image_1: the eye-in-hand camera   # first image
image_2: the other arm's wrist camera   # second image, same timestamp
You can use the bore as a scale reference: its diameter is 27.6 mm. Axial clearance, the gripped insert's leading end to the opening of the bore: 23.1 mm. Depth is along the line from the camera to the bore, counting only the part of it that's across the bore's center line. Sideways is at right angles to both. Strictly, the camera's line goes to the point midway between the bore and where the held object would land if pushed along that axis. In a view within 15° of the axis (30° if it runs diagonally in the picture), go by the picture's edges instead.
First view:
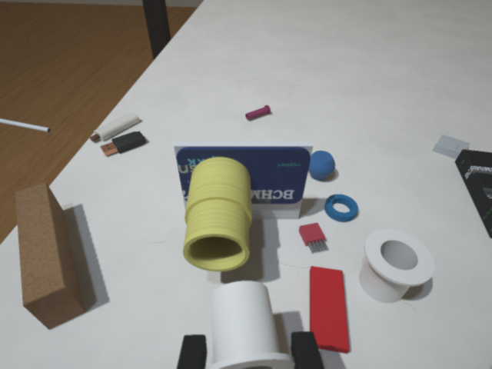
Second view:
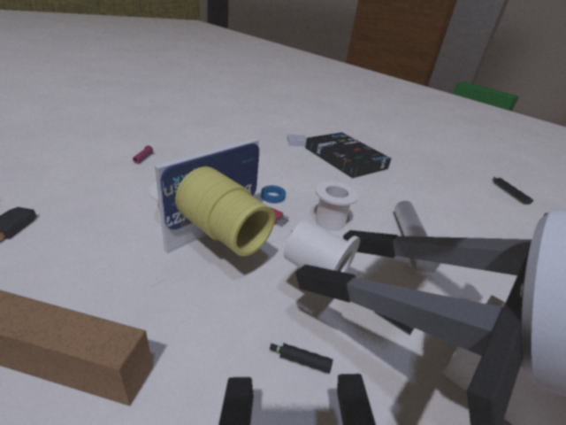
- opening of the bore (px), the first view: (216, 254)
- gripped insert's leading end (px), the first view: (239, 294)
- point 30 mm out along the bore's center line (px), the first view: (212, 312)
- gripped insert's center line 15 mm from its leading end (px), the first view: (243, 329)
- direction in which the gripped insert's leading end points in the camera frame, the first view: [-0.12, -0.72, 0.68]
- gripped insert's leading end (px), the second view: (297, 239)
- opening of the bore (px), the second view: (255, 231)
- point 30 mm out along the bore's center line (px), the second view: (291, 257)
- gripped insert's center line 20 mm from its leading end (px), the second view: (326, 256)
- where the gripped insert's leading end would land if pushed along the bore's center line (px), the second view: (269, 221)
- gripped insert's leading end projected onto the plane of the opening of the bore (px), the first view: (239, 251)

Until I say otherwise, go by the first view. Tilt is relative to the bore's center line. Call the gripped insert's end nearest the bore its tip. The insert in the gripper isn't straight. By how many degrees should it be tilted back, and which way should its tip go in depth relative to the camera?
3°, tip away from the camera

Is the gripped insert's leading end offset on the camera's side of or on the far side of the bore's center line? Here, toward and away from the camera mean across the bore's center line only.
camera's side

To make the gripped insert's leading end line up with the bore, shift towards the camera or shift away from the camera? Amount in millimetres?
2.9 mm away

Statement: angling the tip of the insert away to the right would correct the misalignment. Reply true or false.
true

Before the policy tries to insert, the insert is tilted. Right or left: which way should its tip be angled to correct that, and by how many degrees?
Right, 8 degrees

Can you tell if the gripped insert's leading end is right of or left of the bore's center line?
right

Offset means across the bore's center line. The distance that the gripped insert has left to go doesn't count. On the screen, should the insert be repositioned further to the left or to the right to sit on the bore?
It should be repositioned further to the left.

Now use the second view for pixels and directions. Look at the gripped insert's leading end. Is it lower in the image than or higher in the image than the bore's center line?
higher

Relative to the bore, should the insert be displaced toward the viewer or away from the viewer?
Toward the viewer

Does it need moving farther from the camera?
No.
